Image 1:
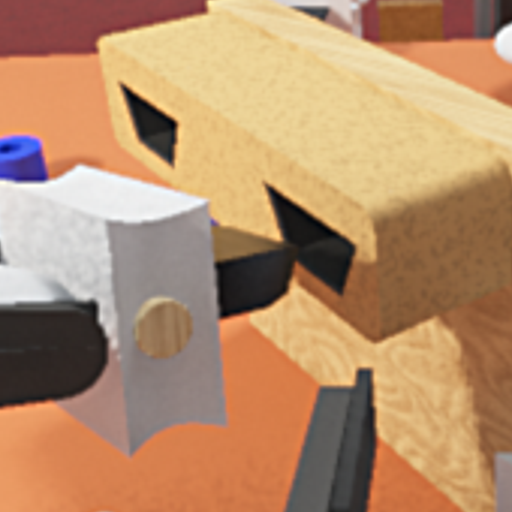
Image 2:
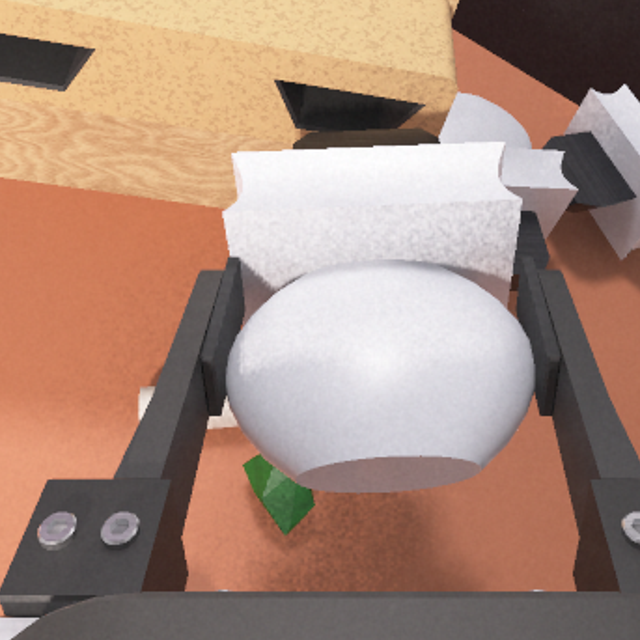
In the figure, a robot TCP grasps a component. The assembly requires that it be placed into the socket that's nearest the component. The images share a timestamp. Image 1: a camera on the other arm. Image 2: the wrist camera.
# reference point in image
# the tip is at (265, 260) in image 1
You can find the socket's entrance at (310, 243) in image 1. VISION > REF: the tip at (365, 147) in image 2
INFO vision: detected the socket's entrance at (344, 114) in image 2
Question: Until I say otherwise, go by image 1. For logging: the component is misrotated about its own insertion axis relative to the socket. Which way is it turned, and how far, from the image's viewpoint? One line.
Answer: counterclockwise 13 degrees
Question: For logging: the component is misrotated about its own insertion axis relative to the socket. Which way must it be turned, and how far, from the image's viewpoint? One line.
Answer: clockwise 13 degrees
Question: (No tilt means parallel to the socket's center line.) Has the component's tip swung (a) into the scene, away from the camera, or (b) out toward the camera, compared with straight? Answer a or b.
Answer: a
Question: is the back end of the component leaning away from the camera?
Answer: no
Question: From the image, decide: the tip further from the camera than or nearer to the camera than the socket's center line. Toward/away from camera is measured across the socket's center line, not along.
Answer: nearer
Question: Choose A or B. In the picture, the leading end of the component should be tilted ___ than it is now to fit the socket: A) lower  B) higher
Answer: B
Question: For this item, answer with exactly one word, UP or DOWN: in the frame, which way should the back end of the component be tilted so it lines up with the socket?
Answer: DOWN
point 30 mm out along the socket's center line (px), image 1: (184, 290)
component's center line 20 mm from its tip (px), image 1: (176, 279)
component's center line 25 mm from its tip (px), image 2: (370, 215)
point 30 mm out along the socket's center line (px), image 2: (340, 202)
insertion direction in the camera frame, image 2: [0.00, -0.73, 0.69]
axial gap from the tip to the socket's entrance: 13.5 mm
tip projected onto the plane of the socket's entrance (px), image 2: (366, 109)
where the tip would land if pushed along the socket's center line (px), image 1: (321, 240)
